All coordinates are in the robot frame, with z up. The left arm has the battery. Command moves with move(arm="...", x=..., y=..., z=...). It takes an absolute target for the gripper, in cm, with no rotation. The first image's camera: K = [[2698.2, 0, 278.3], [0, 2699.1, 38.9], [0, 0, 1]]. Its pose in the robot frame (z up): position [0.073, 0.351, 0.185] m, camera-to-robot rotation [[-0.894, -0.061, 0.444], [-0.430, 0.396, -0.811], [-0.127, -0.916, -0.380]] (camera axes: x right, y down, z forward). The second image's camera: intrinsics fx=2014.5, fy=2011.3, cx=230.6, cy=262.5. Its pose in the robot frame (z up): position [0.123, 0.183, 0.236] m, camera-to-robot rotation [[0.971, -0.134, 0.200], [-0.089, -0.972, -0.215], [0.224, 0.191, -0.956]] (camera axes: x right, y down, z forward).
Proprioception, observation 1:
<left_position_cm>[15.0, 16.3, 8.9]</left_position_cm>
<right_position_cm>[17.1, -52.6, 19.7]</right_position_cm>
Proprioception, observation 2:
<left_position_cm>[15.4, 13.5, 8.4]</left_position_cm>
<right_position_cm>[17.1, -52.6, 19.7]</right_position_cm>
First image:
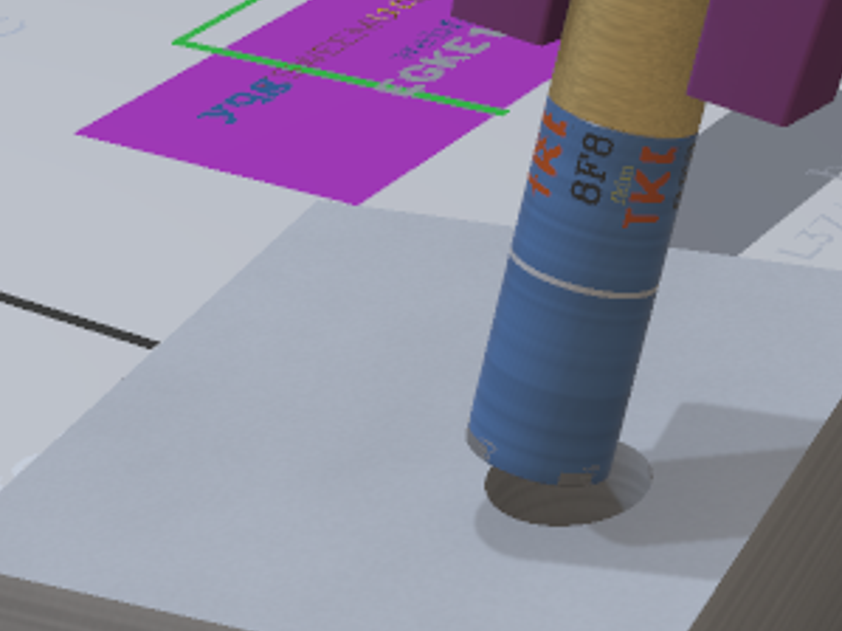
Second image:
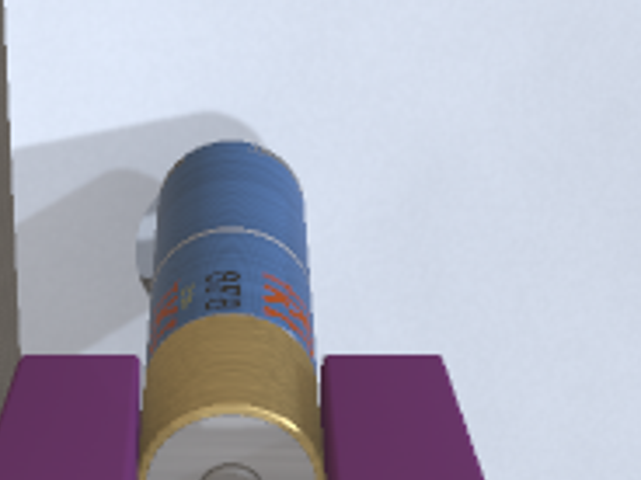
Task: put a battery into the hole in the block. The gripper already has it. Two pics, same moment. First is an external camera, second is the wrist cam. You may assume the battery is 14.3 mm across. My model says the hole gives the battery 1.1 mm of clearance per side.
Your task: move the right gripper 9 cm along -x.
move(arm="right", x=8.1, y=-52.6, z=19.7)
